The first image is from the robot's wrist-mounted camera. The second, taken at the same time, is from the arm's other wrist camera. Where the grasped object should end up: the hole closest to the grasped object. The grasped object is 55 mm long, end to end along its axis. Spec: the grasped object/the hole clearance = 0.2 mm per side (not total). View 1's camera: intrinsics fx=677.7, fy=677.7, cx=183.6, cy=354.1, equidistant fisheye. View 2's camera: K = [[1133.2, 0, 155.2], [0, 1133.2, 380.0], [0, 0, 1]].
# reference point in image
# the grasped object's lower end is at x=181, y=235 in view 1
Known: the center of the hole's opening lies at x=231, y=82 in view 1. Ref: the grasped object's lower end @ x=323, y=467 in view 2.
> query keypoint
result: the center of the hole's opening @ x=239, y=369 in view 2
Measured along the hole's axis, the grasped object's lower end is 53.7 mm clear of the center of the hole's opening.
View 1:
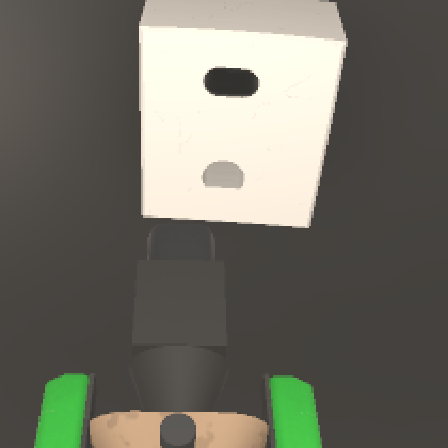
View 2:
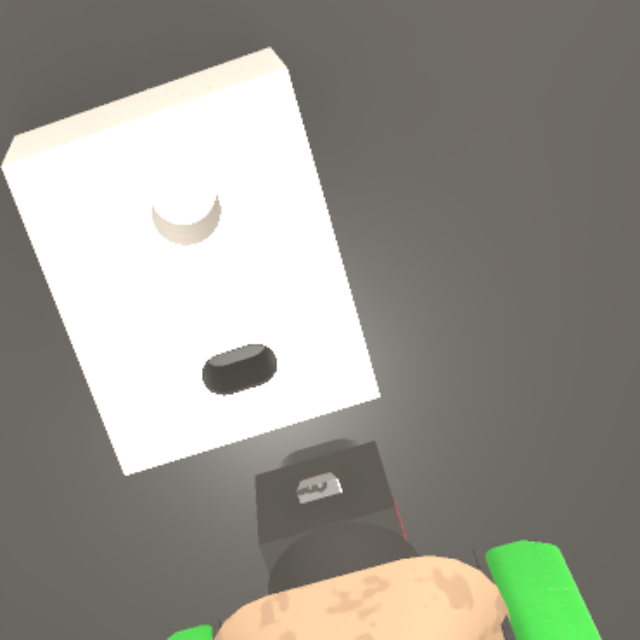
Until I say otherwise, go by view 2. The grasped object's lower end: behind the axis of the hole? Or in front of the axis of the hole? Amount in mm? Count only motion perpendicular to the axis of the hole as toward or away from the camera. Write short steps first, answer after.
View 2: tip at x=323, y=467, hole at x=239, y=369
View 1: tip at x=181, y=235, hole at x=231, y=82
Let g be the gap along the axis, d the offset away from view 2's camera, and s the offset to the right in view 2
s ≈ 8.9 mm
In view 2 it looks 16.0 mm out along the axis: 0.41 g + 0.91 d - 0.05 s = 16.0
In view 1 it looks 31.4 mm out along the axis: 0.5 g - 0.86 d - 0.09 s = 31.4
Solving: g = 53.8 mm, d = -6.2 mm
Answer: 6.2 mm in front
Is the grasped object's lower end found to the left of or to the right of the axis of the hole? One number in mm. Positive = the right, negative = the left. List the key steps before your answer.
Tip at x=323, y=467, hole at x=239, y=369
Gap along the axis ≈ 53.7 mm
Pushed straight in, it lands at x=278, y=328
Its miss has a component of 48.2 px to the right
Scale that way ≈ 5.39 px/mm
Offset = 48.2 / 5.39 = 8.9 mm
Answer: 8.9
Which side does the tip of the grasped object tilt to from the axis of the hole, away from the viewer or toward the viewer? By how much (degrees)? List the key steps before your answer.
If it were straight, the grasped object would be seen about 30° from end-on
It's seen about 25° from end-on
Its back end leans 30 - 25 = 5° toward the viewer, so its tip points away from the viewer
Answer: 5 deg away
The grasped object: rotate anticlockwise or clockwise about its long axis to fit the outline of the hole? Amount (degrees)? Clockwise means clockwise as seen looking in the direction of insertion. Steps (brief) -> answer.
Across its tip, its midline runs from x=281, y=479 to x=366, y=454
Matched to the hole, that would run from x=280, y=478 to x=366, y=455
So it's rolled about 1° anticlockwise
Answer: 1 deg clockwise
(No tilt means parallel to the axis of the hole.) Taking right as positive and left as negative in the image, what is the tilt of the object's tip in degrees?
3°
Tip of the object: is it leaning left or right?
Right.
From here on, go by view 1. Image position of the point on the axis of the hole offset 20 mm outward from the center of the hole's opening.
x=230, y=124
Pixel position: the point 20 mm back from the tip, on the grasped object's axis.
x=180, y=314
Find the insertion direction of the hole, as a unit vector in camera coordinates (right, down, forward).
[0.06, -0.80, 0.60]
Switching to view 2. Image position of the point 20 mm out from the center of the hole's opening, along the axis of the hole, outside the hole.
x=249, y=416
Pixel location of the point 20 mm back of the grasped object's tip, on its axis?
x=336, y=534
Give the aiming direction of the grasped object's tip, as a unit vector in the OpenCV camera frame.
[0.06, -0.35, 0.93]
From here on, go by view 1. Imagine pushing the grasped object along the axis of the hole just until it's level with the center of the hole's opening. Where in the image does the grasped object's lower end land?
x=194, y=98
